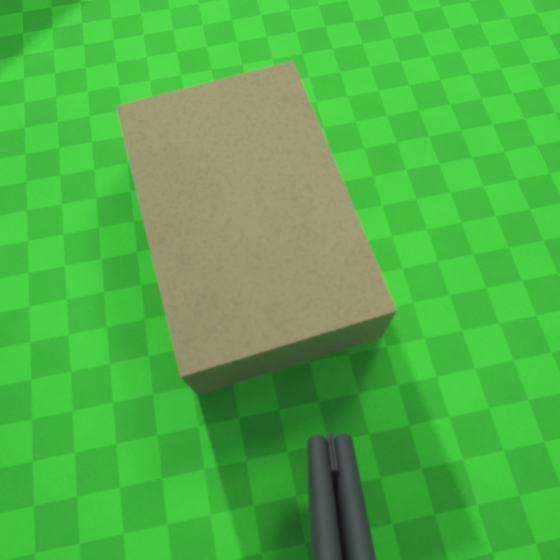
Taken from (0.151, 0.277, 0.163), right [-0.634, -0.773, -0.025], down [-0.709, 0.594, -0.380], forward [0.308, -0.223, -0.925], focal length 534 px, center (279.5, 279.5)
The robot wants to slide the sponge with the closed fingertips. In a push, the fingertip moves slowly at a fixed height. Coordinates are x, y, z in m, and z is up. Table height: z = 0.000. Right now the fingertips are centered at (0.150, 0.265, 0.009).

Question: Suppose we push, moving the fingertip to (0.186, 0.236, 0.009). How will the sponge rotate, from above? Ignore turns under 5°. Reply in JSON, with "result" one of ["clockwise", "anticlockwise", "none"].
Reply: {"result": "anticlockwise"}

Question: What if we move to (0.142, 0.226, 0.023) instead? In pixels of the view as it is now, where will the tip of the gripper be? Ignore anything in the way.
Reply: (465, 390)

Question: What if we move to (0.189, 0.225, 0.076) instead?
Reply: (374, 152)

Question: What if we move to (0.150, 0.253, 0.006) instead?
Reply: (360, 442)

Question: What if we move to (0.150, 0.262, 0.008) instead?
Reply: (338, 461)
